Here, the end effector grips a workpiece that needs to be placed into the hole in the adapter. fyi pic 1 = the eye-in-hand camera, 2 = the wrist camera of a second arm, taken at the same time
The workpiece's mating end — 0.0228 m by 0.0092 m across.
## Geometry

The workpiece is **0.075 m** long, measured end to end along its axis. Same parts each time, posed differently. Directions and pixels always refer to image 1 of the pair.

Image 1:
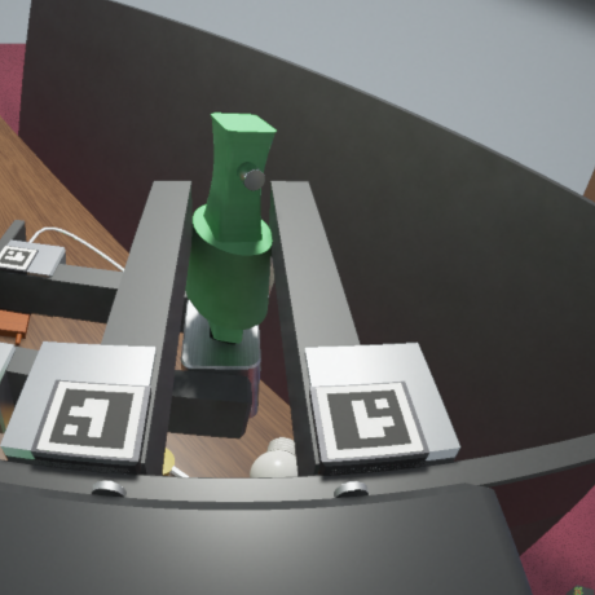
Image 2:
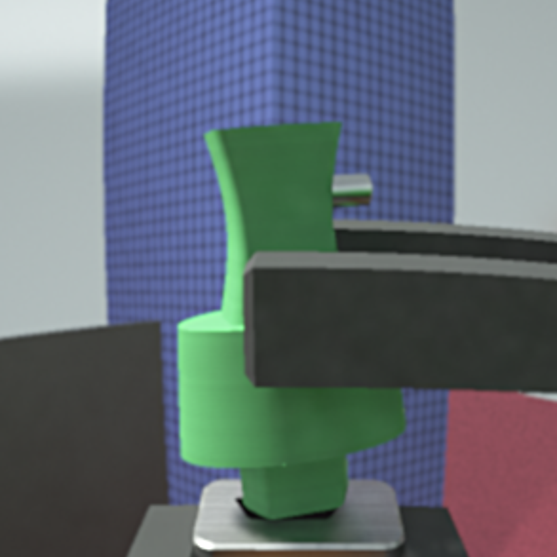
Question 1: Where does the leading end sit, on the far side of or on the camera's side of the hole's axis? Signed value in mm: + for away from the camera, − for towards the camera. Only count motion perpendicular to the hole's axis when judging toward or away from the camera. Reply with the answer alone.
-2.5
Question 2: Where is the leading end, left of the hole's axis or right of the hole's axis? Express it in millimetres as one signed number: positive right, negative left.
-0.5
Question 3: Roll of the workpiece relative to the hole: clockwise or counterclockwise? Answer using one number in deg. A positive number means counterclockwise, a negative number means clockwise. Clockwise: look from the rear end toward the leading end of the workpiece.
15
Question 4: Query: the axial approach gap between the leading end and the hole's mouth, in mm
1.1

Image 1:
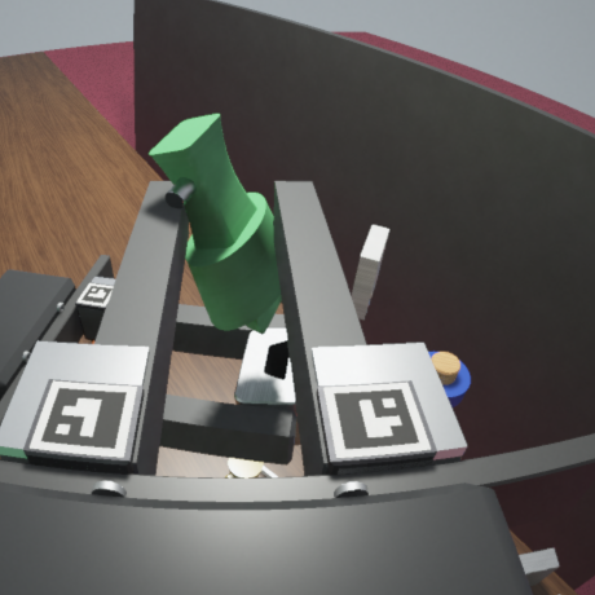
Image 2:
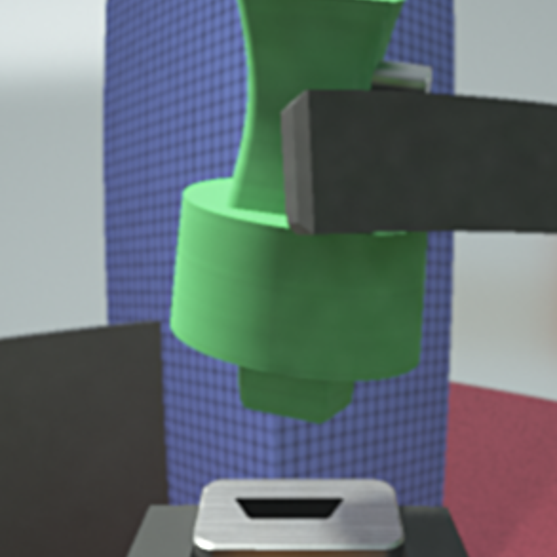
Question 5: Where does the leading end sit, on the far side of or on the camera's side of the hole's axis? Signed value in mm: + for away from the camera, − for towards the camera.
0.6
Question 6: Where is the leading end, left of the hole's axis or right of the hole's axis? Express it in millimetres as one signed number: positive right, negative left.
-2.2
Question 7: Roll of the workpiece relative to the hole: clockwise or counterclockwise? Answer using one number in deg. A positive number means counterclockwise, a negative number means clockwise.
-15
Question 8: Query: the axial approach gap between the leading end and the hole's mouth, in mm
24.2

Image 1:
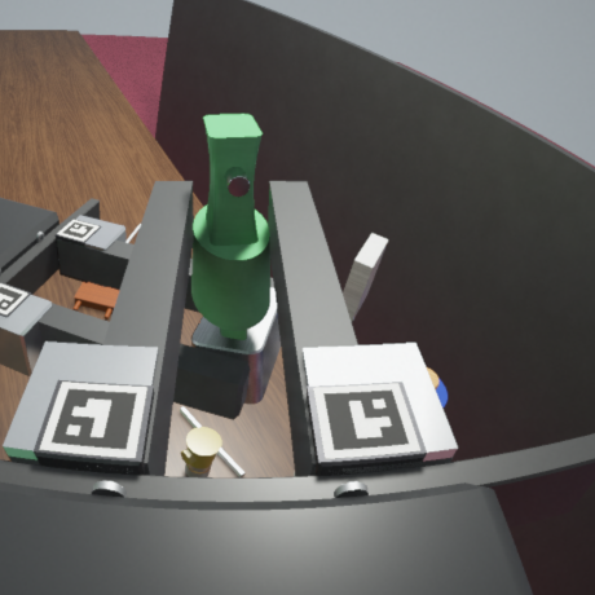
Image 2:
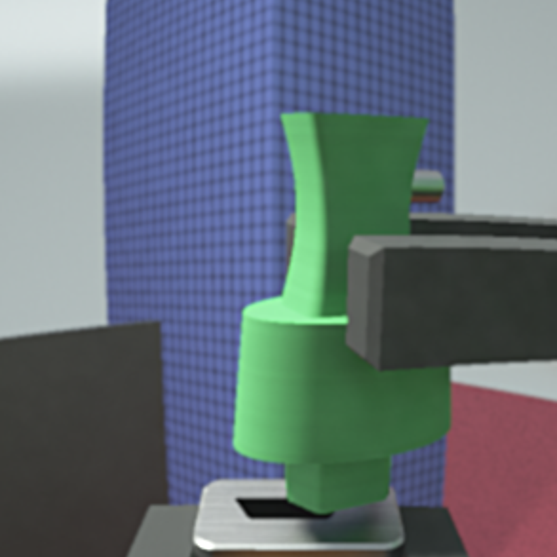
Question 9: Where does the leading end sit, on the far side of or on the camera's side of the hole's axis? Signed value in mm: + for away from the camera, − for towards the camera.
-10.5
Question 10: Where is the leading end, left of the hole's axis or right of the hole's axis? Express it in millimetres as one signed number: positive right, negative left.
-4.4
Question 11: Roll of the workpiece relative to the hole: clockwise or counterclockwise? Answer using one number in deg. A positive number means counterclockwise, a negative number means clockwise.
24
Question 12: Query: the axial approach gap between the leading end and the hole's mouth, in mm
3.2

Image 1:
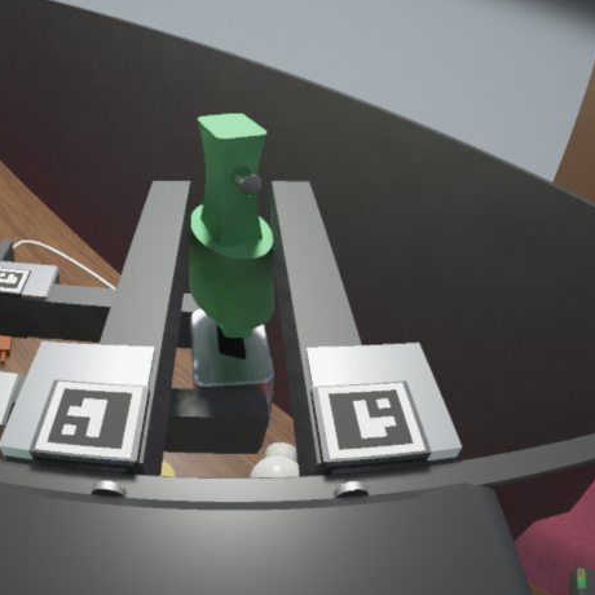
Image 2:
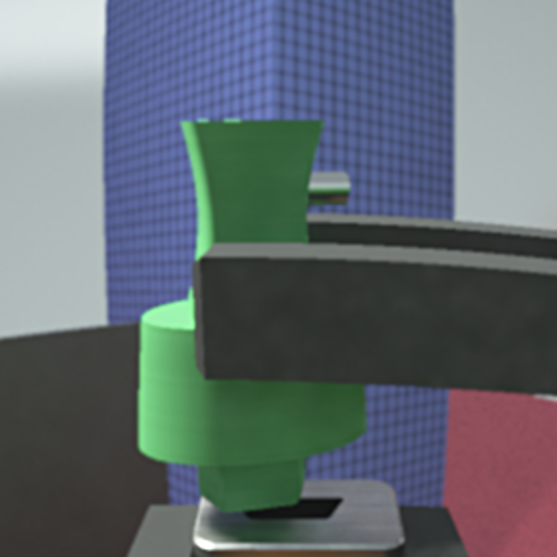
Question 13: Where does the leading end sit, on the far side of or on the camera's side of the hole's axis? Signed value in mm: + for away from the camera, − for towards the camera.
6.7
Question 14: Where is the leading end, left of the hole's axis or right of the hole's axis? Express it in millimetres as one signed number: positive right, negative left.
-0.1
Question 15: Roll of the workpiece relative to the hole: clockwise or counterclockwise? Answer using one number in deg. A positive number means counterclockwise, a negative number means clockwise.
15
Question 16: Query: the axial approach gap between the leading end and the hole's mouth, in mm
2.2

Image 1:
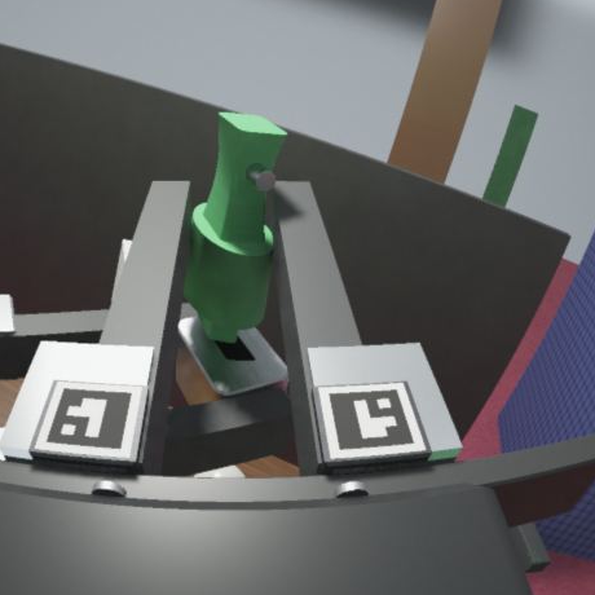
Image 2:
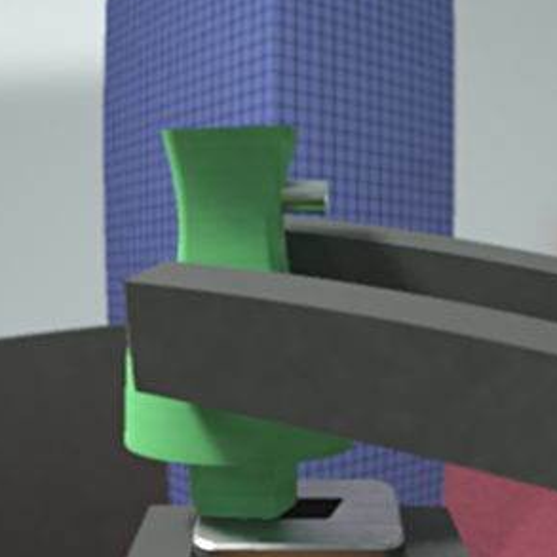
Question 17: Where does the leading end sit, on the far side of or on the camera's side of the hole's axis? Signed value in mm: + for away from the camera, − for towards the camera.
8.3
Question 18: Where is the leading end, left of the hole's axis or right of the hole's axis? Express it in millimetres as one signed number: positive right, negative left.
-5.8
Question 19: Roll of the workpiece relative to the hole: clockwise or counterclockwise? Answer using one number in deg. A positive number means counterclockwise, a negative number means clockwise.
-6
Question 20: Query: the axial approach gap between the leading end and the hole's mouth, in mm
0.7

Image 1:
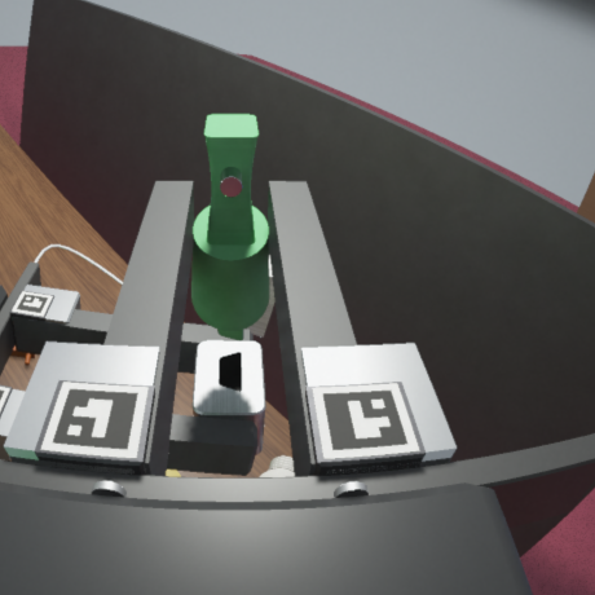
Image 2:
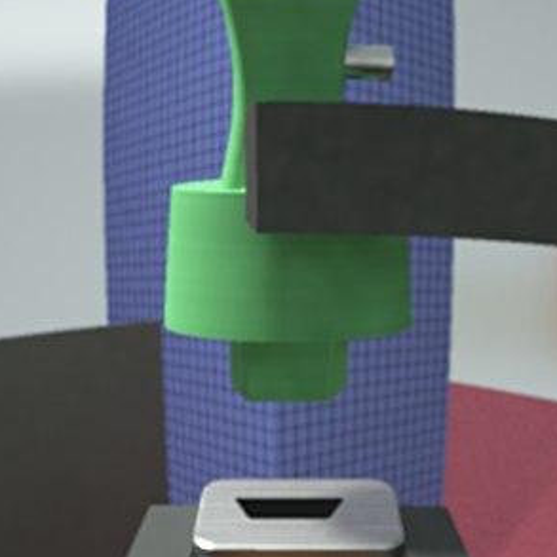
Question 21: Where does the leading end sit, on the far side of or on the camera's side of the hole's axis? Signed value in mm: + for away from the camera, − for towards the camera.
0.0
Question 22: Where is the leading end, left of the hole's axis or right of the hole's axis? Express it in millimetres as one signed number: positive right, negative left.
0.0
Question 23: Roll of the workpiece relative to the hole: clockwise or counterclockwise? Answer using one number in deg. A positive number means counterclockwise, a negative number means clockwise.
0
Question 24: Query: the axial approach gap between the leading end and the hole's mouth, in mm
25.4
